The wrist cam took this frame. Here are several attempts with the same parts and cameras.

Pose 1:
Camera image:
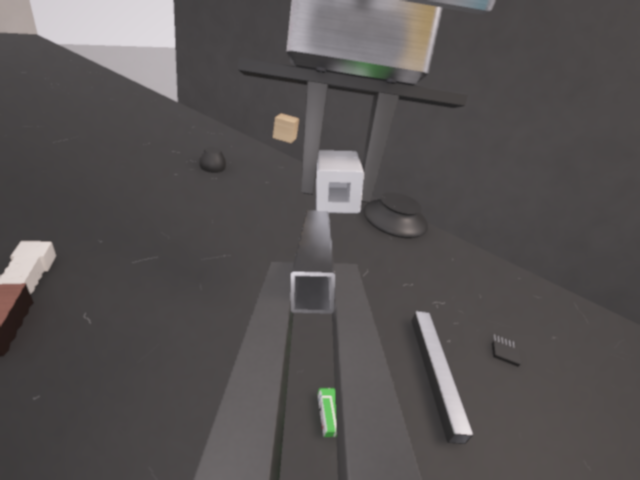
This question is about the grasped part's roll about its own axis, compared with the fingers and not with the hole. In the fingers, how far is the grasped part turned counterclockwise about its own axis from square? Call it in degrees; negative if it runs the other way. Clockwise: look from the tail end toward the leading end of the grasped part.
0
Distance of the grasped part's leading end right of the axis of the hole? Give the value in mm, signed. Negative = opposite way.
-11
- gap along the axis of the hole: 26 mm

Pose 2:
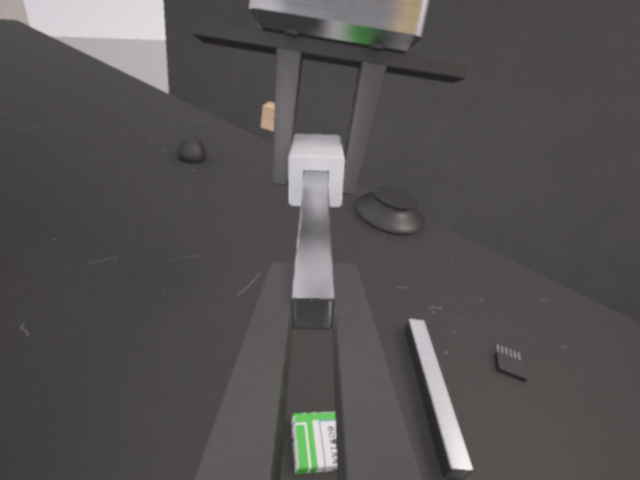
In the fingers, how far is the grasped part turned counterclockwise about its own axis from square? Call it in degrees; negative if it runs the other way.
0
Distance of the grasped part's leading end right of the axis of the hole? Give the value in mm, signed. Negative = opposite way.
0
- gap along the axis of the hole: 0 mm

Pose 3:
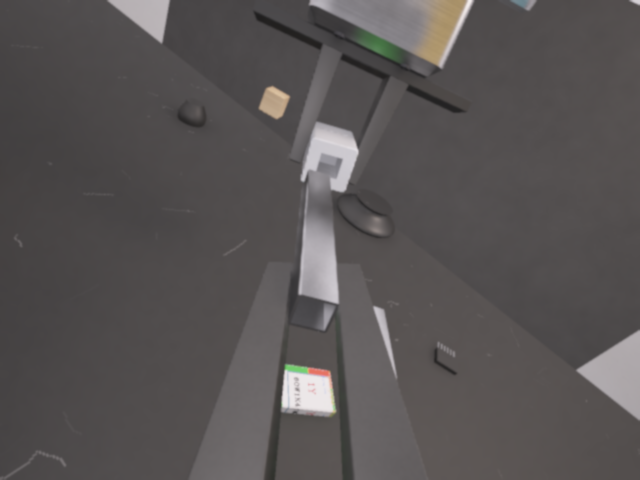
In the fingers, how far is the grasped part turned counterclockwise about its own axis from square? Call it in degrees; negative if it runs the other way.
-17
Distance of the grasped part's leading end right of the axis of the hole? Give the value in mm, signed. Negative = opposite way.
-6
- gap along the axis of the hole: 25 mm

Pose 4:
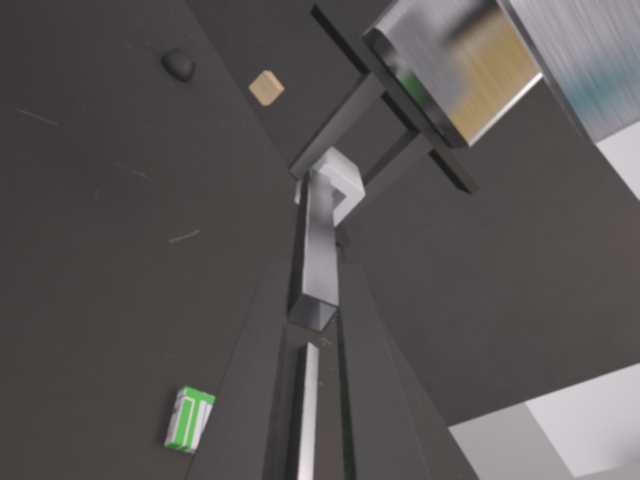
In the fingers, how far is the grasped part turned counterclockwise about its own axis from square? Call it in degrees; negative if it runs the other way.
-25
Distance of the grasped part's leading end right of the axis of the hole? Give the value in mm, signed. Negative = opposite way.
-6
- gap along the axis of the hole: 3 mm

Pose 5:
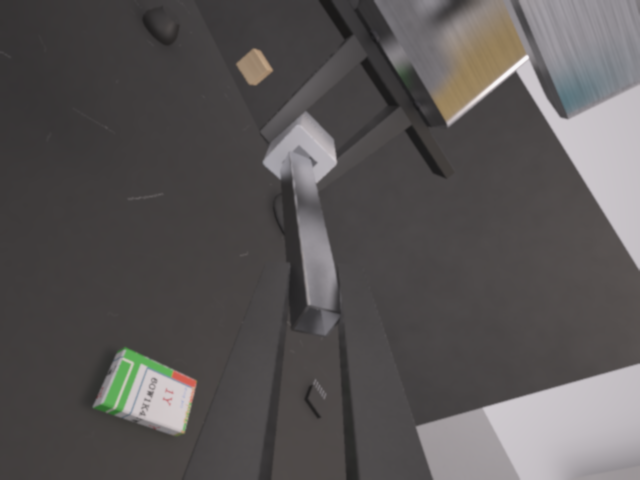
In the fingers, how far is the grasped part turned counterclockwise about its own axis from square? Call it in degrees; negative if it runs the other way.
-26
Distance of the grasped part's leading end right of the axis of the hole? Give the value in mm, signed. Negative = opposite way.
-2
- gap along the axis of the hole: 6 mm

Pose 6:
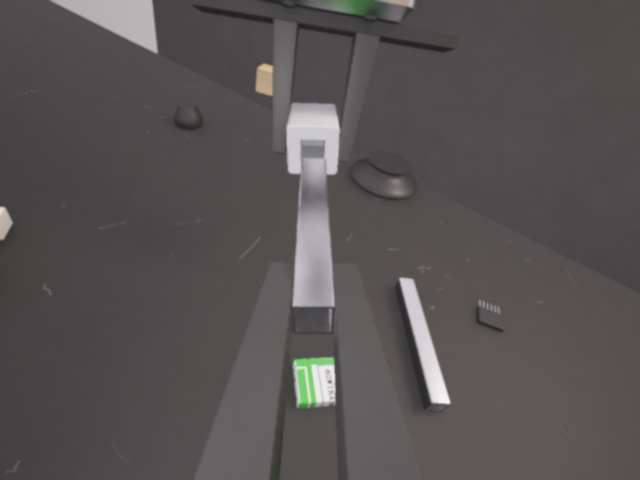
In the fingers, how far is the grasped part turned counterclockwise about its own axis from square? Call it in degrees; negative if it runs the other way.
0
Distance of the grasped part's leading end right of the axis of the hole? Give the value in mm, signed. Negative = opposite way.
0
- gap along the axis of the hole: 18 mm

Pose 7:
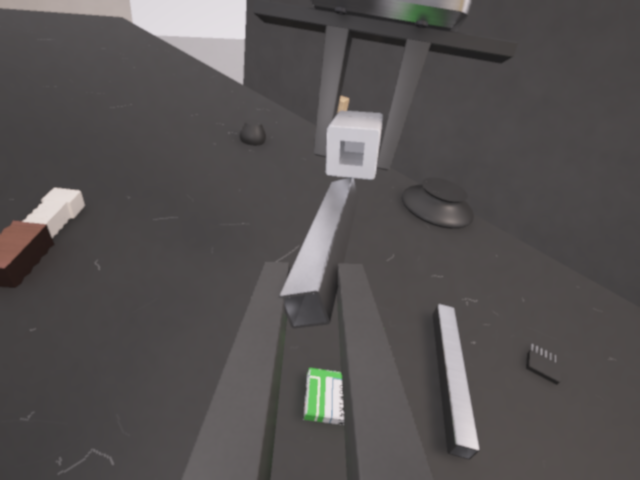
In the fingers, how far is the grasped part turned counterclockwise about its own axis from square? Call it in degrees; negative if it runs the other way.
19
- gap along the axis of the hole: 17 mm

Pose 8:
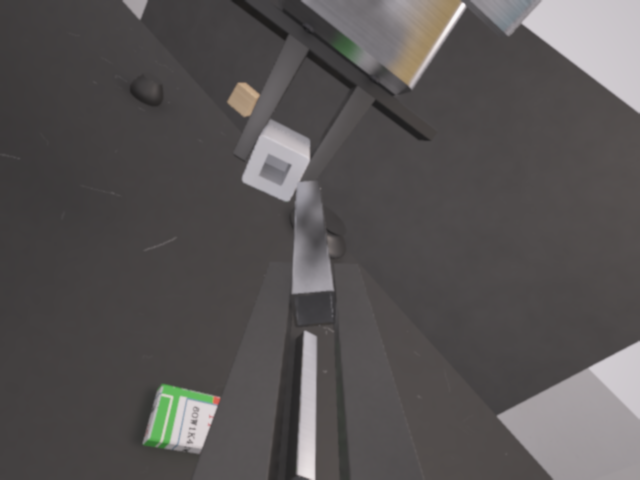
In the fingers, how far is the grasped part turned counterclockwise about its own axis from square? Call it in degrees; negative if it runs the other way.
6
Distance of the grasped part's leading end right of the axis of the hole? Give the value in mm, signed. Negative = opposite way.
16
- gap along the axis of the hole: 6 mm
